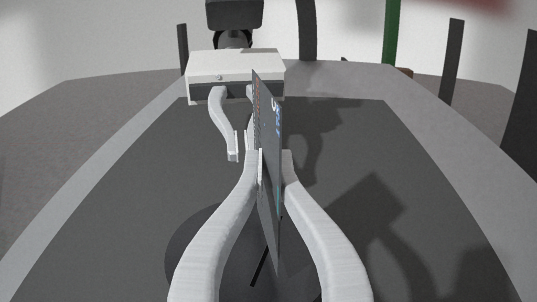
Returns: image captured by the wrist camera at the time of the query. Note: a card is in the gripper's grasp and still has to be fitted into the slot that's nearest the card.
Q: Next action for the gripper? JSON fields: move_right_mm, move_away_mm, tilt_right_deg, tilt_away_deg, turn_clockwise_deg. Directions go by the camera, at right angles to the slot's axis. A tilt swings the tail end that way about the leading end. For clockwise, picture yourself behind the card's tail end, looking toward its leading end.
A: {"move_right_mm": 0.5, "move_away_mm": -0.1, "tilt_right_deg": 0, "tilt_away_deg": 0, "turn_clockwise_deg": 29}
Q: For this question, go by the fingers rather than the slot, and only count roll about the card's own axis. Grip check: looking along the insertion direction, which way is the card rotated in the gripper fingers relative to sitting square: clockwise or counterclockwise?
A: Counterclockwise
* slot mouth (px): (267, 247)
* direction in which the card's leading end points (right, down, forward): [0.01, 0.87, 0.49]
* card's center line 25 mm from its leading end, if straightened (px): (265, 205)
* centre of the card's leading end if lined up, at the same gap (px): (267, 239)
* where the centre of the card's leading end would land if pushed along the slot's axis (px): (266, 247)
